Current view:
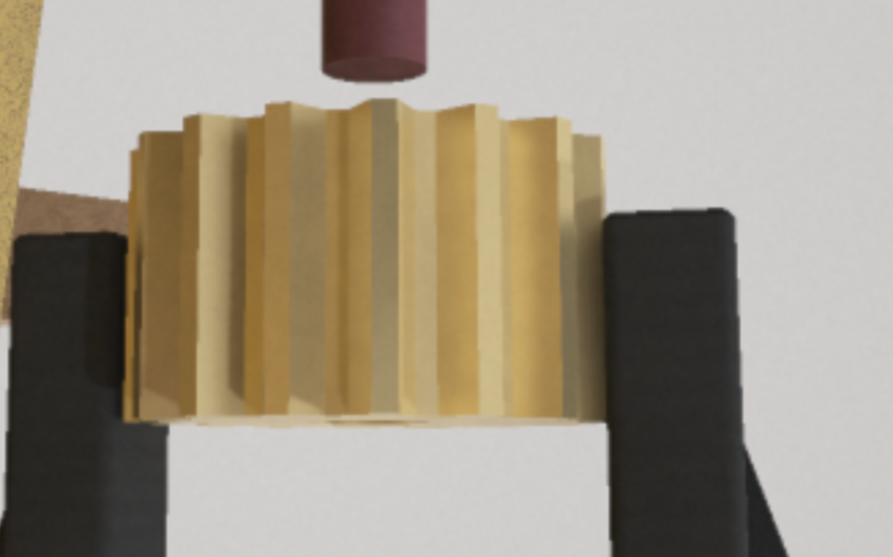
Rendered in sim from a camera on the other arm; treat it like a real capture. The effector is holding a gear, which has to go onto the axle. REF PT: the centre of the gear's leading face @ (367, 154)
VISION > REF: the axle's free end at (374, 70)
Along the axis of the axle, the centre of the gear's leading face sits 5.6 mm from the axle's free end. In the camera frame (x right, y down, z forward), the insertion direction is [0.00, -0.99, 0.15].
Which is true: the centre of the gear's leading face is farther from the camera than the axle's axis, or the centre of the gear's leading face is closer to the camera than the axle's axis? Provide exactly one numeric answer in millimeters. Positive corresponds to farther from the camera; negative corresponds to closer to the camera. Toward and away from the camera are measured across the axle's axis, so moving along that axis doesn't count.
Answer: 2

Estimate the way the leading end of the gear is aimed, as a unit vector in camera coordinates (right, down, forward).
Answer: [0.00, -0.99, 0.15]

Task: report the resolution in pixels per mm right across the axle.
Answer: 14.3

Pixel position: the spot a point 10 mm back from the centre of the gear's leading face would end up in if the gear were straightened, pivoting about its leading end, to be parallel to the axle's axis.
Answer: (367, 294)

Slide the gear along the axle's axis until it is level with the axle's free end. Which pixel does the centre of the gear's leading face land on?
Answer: (367, 76)
